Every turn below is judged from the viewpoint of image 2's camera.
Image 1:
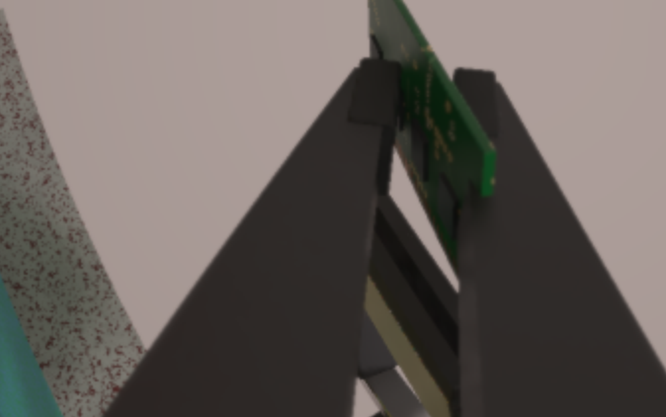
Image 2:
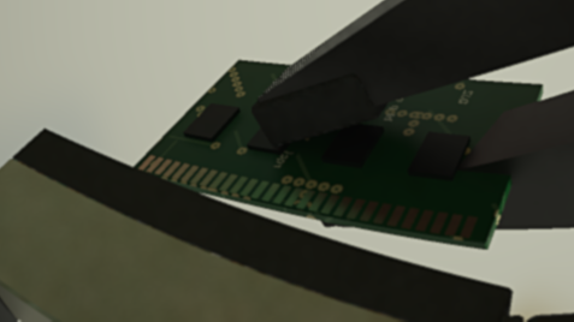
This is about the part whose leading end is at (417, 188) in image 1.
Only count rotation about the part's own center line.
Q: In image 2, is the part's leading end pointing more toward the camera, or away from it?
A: toward

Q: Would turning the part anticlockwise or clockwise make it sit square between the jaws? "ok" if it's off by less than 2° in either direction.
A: anticlockwise
